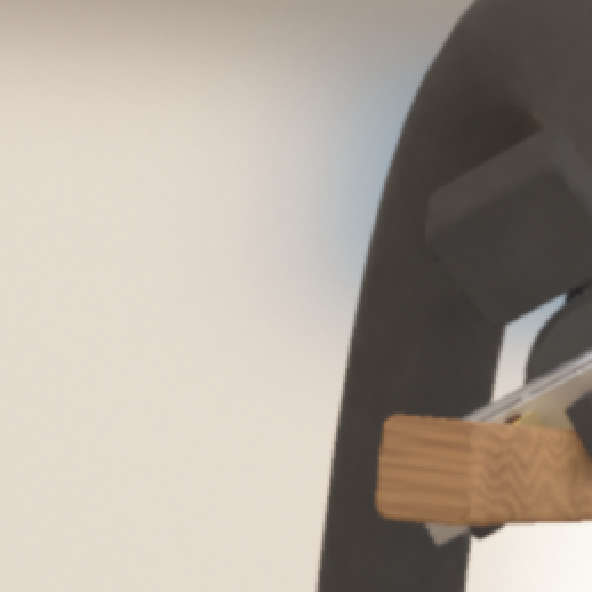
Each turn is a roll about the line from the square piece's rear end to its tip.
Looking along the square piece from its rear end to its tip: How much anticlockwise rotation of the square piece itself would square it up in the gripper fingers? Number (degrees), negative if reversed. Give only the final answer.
-32
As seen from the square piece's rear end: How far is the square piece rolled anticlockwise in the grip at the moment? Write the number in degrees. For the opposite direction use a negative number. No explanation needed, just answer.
32
